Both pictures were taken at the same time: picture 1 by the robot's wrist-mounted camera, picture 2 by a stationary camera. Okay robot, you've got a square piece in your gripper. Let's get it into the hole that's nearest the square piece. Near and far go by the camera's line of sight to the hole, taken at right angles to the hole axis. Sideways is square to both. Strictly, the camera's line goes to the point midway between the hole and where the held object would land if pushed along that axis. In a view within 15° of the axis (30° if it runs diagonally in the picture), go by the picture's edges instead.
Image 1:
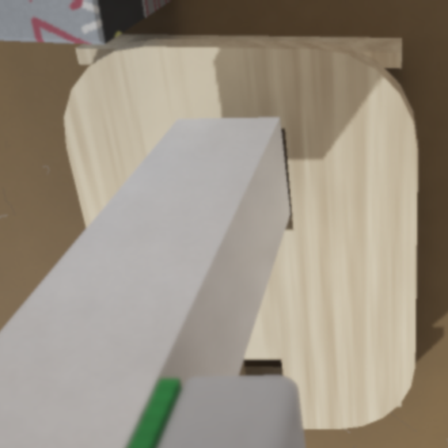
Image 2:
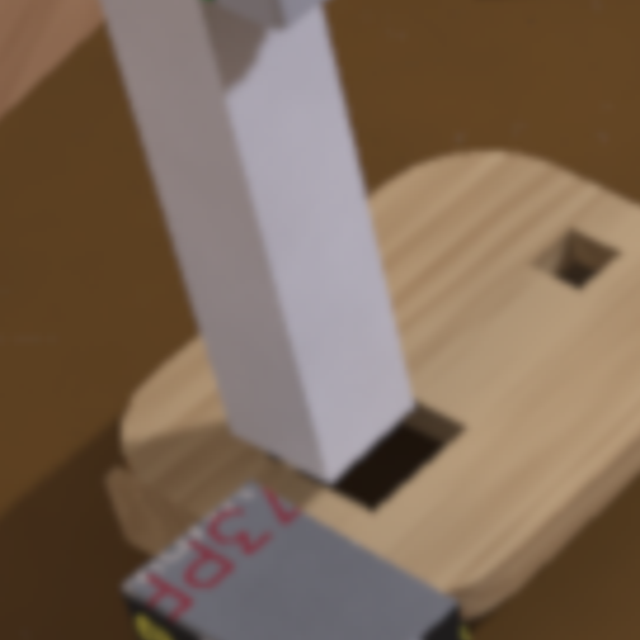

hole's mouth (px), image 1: (236, 180)
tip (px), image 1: (236, 167)
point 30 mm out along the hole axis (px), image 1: (207, 239)
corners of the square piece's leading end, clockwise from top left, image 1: (177, 118), (279, 117), (290, 213), (195, 214)
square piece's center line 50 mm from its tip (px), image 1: (174, 283)
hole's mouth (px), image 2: (367, 441)
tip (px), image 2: (323, 419)
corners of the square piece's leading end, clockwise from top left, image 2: (231, 433), (316, 357), (414, 405), (329, 483)
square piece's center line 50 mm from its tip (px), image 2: (255, 165)
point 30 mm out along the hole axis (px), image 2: (331, 298)
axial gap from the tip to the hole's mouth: 8.3 mm
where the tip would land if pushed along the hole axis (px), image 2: (333, 457)
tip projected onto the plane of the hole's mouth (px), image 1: (243, 154)

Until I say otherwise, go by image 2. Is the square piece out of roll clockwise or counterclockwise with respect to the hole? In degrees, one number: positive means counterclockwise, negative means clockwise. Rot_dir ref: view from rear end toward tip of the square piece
1

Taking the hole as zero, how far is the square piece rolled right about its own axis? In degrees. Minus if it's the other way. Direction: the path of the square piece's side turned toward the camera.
1

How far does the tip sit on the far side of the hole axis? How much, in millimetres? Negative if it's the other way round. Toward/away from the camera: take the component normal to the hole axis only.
-1.9

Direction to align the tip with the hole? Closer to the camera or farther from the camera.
farther

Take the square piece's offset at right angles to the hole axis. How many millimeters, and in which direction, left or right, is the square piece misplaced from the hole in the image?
5.7 mm, left
